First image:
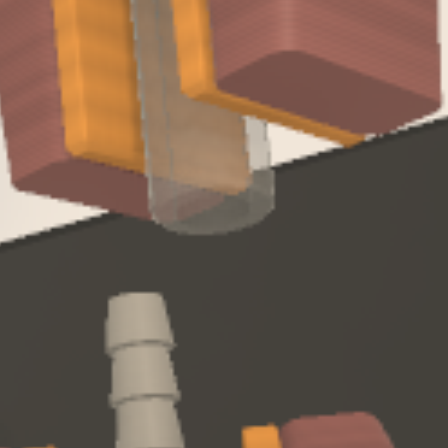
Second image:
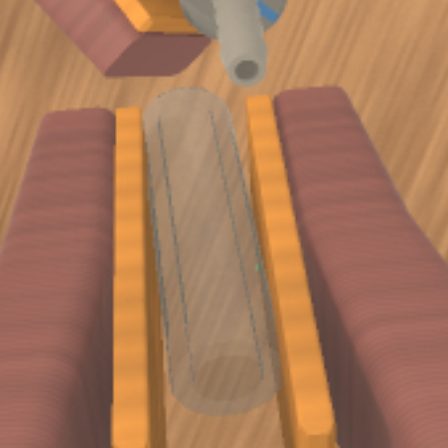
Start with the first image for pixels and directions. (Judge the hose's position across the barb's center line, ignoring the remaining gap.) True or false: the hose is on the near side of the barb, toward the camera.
True
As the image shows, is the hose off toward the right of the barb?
Yes
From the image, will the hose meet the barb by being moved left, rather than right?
Yes
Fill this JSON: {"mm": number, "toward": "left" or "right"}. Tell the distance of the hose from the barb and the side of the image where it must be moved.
{"mm": 5.5, "toward": "left"}
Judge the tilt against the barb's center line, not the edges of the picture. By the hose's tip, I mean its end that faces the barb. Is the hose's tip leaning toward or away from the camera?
It's leaning toward the camera.
